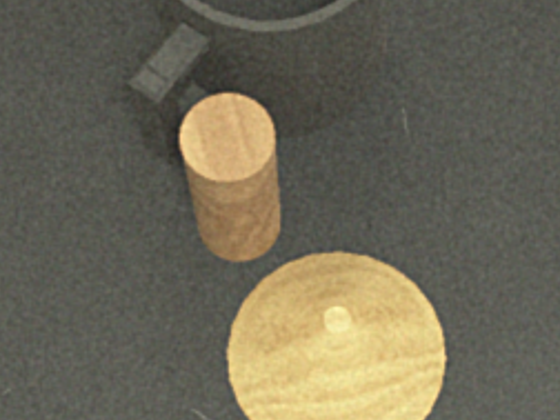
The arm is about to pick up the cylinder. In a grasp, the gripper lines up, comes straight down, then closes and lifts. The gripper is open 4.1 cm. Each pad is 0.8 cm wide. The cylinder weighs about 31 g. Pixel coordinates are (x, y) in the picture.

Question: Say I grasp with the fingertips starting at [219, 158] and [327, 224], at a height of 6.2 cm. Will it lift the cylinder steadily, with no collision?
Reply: No.
